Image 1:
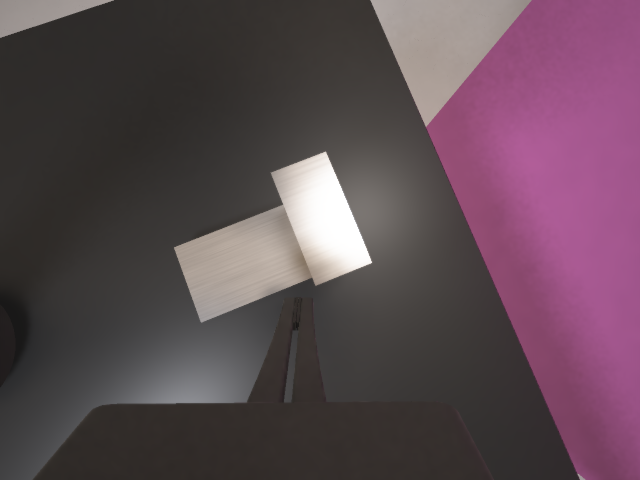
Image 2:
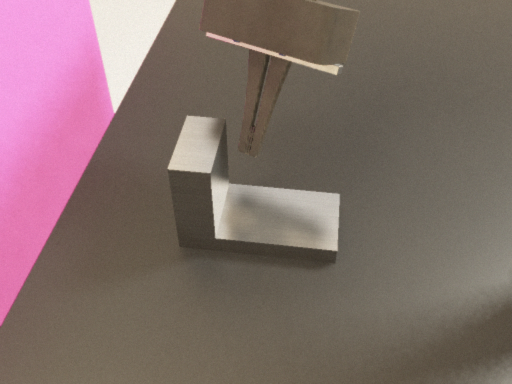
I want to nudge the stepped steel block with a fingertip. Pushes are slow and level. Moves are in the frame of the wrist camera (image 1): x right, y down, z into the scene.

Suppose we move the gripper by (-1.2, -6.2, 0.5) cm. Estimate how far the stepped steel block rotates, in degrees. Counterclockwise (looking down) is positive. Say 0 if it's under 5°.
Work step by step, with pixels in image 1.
The push goes from (298, 300) to (279, 194).
In image 1, it goes mostly up.
The center of mass is at (290, 241).
The push's line passes through the center of mass.
Pushing up, through the center of mass, slides it with almost no turn.
Answer: 0
